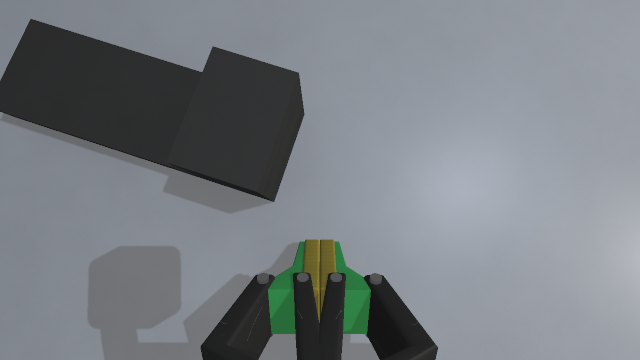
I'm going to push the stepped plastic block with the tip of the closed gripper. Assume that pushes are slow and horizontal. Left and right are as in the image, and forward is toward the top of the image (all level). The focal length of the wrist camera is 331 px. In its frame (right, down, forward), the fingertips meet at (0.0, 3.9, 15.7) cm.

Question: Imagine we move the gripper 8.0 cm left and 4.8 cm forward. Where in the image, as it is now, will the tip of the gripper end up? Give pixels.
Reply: (156, 161)

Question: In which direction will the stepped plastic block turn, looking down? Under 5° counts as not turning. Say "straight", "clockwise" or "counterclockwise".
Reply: straight

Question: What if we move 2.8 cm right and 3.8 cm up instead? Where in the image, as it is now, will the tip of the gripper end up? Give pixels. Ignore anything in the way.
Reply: (397, 272)

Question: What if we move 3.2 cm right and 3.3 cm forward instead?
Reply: (385, 192)

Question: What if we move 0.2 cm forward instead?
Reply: (319, 258)

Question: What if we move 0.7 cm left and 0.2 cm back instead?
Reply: (305, 267)
